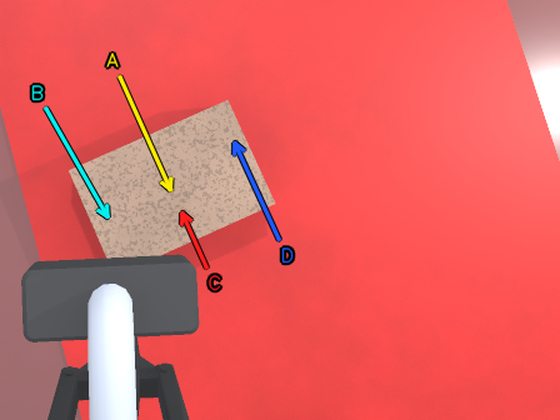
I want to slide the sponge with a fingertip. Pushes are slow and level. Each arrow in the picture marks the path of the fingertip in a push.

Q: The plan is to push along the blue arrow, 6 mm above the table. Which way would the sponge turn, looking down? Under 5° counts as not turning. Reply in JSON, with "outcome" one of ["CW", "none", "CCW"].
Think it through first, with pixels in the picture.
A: The push goes from (279, 239) to (234, 143).
In the picture, it goes mostly up.
The center of mass is at (170, 186).
The push's line passes right of the center of mass.
Pushing up, right of the center of mass, turns it counterclockwise.
Answer: {"outcome": "CCW"}
